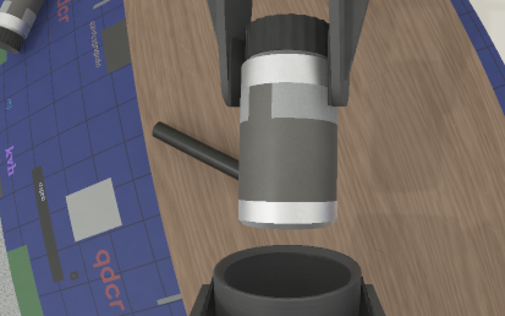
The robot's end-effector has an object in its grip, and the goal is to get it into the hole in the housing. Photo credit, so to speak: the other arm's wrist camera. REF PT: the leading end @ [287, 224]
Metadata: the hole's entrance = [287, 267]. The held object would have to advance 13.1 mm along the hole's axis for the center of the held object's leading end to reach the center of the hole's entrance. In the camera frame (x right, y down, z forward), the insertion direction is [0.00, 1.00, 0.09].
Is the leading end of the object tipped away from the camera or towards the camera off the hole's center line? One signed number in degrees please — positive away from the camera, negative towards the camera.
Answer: -10

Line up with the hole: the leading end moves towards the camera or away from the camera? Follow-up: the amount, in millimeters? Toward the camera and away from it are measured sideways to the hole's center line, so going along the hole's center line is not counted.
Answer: towards, 6 mm

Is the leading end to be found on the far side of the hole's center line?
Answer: yes
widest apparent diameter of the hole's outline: 128 px
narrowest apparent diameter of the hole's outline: 47 px
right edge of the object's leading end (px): [330, 224]
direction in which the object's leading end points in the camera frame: [-0.01, 1.00, -0.08]
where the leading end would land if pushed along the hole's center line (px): [287, 261]
